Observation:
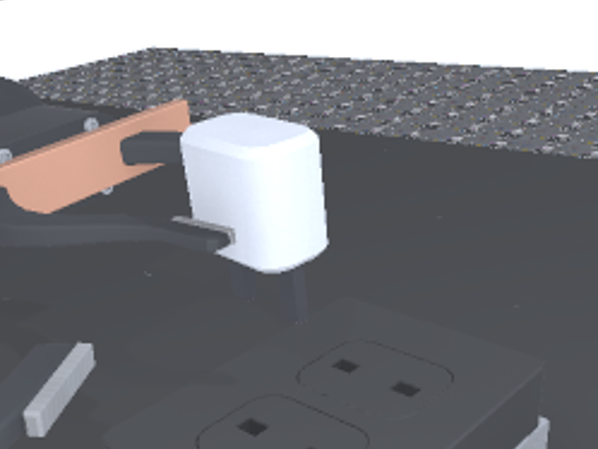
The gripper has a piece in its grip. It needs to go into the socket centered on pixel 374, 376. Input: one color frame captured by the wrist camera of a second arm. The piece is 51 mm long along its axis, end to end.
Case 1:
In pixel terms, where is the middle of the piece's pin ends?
(270, 307)
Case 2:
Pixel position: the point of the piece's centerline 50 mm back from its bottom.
(246, 132)
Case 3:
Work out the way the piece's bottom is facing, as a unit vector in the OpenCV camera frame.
[0.09, 0.84, 0.53]
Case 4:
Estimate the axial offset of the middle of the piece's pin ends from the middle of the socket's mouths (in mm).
21.9 mm
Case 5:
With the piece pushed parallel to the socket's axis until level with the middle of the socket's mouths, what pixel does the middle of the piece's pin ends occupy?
(276, 373)
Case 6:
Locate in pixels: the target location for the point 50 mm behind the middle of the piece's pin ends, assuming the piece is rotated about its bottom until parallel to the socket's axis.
(253, 130)
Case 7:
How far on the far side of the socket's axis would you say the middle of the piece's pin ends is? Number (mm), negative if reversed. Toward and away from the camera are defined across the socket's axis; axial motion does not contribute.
4.9
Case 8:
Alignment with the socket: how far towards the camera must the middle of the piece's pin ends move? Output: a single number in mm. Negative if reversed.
4.9
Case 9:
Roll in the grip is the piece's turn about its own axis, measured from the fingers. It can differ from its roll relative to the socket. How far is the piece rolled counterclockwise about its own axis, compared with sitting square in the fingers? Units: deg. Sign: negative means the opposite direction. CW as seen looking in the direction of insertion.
-10.1
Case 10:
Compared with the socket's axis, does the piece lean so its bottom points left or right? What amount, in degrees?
Right, 1.8 deg
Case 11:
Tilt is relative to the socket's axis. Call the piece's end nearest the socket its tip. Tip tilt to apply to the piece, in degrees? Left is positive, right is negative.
+1.8°
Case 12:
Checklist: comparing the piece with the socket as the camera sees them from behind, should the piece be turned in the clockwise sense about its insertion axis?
No
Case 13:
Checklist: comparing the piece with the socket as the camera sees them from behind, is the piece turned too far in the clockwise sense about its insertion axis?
Yes
